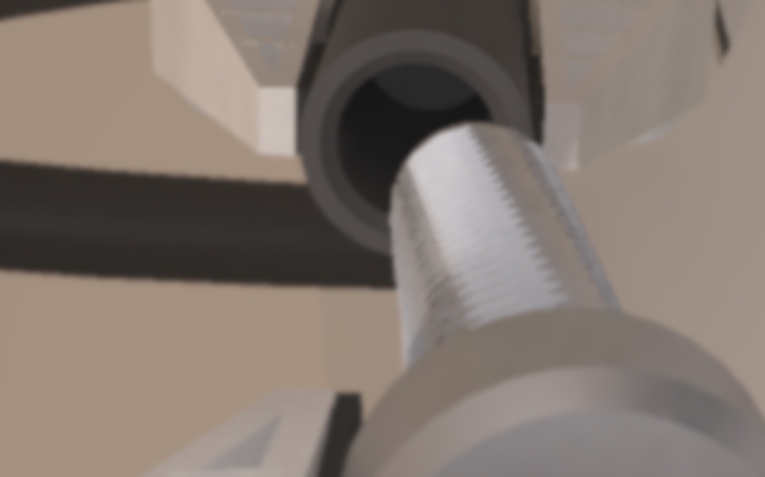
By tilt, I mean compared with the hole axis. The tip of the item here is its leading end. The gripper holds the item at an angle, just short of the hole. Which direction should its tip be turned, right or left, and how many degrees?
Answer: Right, 4 degrees
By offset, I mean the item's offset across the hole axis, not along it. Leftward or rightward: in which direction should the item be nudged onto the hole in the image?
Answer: Leftward
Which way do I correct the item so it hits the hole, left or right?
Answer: left
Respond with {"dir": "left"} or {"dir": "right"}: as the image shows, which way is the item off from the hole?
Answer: {"dir": "right"}
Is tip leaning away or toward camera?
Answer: away
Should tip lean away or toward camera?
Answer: toward
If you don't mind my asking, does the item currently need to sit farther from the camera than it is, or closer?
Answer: farther
